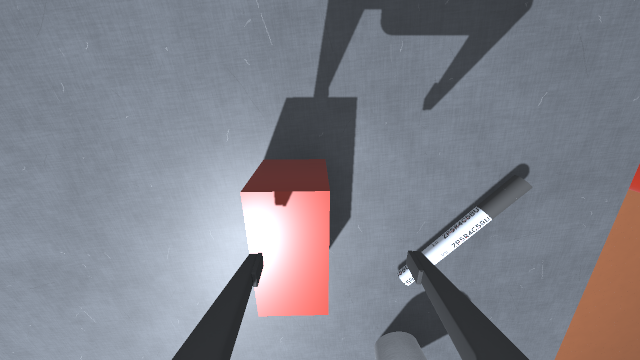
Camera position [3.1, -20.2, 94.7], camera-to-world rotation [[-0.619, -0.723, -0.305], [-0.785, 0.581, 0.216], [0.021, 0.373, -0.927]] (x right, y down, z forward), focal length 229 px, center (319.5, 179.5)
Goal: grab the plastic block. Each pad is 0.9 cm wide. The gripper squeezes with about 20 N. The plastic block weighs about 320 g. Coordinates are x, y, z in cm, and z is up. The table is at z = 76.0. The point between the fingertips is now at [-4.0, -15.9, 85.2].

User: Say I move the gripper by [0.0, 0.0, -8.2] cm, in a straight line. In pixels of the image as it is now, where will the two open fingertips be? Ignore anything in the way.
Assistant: [283, 191] and [370, 191]

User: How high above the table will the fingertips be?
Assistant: 0.9 cm

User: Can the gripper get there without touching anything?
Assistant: No.

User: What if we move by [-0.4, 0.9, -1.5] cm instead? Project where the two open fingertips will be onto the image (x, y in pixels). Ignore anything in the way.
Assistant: [261, 253] and [387, 251]

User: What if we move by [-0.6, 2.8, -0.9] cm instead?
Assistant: [238, 279] and [365, 277]
